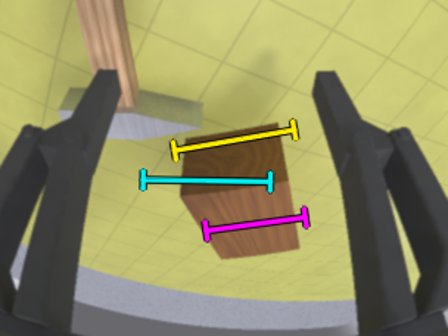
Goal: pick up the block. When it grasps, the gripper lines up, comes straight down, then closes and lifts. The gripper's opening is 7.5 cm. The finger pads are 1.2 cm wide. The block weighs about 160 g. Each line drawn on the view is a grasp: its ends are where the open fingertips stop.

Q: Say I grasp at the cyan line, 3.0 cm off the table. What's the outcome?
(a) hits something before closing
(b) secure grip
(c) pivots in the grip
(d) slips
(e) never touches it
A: a
